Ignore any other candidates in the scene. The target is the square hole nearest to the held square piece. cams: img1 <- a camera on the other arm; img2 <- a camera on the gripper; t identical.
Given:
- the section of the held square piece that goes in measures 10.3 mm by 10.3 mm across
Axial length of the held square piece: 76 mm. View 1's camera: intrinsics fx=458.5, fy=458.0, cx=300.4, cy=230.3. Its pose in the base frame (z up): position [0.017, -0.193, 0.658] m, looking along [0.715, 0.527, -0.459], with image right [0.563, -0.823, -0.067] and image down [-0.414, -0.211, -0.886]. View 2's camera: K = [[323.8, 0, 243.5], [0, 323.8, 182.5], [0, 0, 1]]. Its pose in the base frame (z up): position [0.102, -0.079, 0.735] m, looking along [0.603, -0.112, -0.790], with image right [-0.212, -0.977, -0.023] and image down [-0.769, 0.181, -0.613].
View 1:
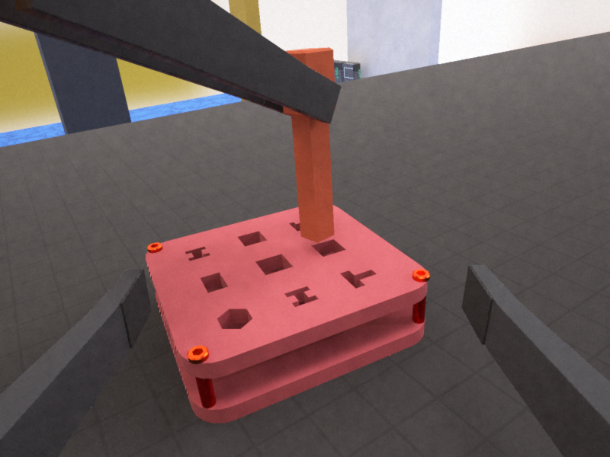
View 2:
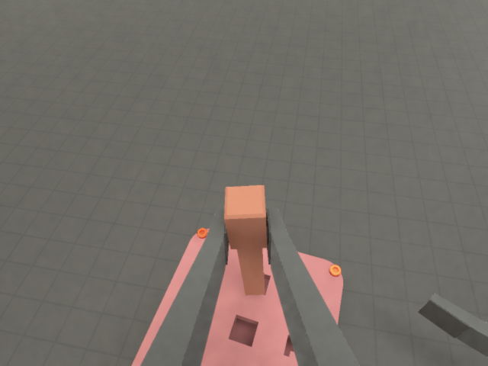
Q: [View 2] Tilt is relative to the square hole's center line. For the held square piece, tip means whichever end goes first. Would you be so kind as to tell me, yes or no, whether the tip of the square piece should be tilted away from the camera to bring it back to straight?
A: Yes
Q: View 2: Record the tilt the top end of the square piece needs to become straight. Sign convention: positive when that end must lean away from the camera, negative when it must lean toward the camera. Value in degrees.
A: -2°
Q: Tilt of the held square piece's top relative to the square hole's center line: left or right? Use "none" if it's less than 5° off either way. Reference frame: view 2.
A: none
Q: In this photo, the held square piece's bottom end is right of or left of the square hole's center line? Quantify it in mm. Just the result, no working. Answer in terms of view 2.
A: 1.7 mm left
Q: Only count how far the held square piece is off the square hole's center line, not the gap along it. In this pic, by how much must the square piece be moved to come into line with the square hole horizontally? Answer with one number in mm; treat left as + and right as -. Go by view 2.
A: -1.7 mm
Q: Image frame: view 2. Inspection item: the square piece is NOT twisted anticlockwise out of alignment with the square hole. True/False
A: False
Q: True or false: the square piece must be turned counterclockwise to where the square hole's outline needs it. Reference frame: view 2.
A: False
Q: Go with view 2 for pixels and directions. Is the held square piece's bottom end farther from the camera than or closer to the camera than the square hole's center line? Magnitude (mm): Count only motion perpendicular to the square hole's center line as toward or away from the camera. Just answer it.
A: 4.5 mm closer
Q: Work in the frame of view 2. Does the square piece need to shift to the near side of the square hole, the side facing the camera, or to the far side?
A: far
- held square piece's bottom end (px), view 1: (317, 235)
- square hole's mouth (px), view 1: (328, 247)
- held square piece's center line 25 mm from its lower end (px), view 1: (314, 180)
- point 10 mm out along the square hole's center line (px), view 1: (327, 227)
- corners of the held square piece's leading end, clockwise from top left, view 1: (300, 236), (317, 229), (334, 234), (317, 242)
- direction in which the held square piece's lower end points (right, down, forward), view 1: [0.07, 0.91, 0.40]
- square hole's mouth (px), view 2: (258, 282)
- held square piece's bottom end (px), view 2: (255, 285)
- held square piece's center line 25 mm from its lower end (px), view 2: (252, 264)
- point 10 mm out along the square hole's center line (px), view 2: (258, 275)
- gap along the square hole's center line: 7.3 mm
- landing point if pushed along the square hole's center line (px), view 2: (254, 290)
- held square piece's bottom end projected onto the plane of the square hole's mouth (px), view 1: (318, 250)
